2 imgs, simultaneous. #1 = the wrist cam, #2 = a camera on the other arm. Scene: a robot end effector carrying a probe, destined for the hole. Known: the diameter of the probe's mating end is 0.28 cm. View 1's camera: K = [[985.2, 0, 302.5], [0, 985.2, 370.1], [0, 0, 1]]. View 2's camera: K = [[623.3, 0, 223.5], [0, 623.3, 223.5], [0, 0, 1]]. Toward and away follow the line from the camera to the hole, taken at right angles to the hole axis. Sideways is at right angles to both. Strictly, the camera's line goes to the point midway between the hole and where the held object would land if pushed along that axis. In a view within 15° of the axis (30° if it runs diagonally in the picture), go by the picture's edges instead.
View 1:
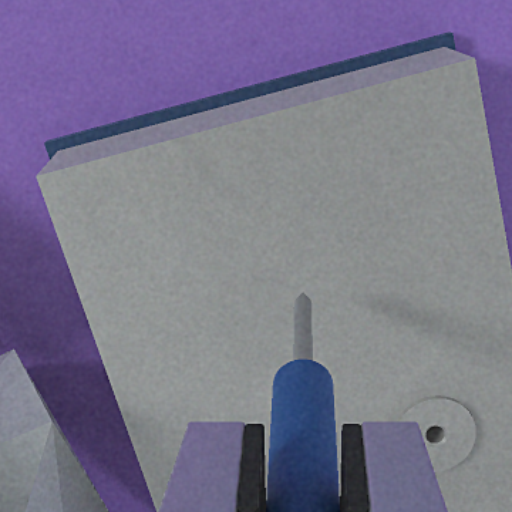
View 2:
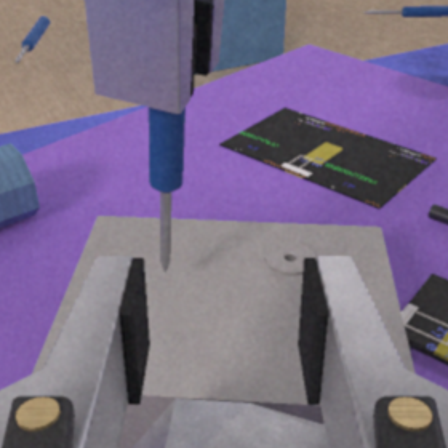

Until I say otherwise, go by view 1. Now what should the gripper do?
Swing the probe's tail end 6° right and 4° towards the camera, pivoting on its tip. Shift the probe 12.5 mm right and 36.1 mm away from the camera. Then guide it straight in.
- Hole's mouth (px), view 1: (435, 435)
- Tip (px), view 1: (303, 293)
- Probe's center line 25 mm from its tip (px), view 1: (303, 365)
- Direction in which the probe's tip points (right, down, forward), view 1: [0.00, -0.47, 0.88]
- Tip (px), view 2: (165, 272)
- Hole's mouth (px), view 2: (290, 256)
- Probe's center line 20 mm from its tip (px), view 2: (165, 216)
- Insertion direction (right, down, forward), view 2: [0.00, 0.82, 0.58]
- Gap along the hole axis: 5.8 mm
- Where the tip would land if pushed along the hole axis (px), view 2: (166, 288)
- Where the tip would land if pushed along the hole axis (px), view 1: (300, 282)

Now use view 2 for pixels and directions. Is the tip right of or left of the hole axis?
Left

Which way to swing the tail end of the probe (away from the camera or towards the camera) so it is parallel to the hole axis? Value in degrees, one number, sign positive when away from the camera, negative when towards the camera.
6

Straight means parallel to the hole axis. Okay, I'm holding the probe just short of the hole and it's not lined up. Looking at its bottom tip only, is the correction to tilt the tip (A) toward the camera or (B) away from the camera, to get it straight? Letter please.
A
